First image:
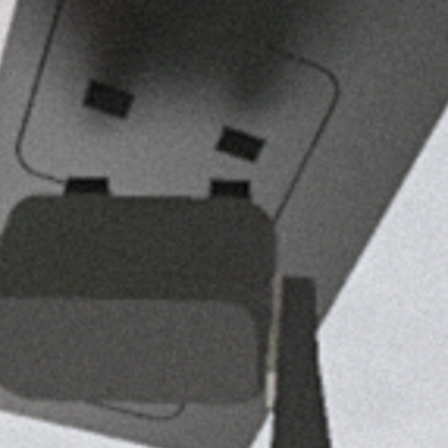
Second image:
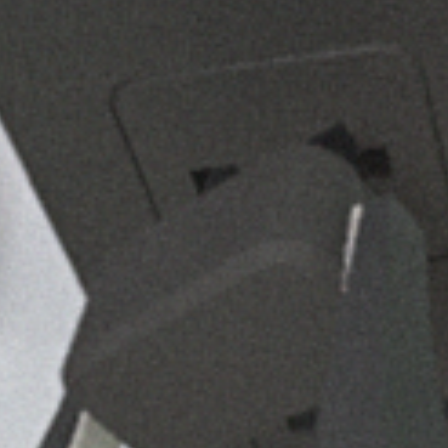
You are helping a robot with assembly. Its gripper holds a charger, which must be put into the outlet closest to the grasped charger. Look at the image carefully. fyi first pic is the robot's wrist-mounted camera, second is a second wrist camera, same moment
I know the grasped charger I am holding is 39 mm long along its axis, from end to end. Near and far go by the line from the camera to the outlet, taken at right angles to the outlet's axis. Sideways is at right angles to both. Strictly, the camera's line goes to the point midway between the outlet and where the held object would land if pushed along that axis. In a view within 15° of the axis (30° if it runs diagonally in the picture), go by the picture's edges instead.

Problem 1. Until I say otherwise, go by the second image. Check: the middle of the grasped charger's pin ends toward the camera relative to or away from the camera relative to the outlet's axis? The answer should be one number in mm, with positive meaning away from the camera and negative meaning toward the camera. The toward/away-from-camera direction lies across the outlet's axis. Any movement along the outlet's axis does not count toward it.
-4.8
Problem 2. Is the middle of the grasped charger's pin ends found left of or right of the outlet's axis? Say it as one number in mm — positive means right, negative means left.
-2.8
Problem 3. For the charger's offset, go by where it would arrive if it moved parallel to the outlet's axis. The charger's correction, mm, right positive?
2.8 mm
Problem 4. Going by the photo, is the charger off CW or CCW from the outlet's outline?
It's off 23° CCW.
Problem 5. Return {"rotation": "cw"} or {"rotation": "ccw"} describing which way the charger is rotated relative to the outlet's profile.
{"rotation": "ccw"}
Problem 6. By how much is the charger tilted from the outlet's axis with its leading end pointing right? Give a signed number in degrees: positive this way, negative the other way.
-4
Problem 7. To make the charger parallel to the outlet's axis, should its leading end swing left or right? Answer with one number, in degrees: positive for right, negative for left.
4
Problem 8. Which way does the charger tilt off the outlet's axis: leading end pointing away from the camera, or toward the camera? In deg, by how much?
2° away
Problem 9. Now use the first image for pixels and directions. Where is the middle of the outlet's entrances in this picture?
(175, 122)
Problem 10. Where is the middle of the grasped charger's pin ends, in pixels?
(160, 186)
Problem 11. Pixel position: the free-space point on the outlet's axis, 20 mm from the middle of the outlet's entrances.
(170, 197)
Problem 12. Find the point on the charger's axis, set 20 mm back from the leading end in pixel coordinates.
(143, 265)
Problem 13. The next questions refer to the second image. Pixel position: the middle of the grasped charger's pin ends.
(266, 181)
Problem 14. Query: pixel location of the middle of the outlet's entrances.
(290, 173)
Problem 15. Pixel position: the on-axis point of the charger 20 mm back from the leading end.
(246, 272)
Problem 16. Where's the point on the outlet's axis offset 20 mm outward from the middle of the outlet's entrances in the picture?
(263, 259)
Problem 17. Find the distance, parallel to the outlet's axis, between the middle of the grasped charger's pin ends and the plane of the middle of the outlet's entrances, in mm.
10.1 mm
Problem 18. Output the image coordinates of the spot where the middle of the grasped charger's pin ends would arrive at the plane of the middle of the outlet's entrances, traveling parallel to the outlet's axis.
(280, 139)
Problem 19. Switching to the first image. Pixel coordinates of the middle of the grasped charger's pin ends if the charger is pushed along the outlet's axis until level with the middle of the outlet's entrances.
(164, 150)
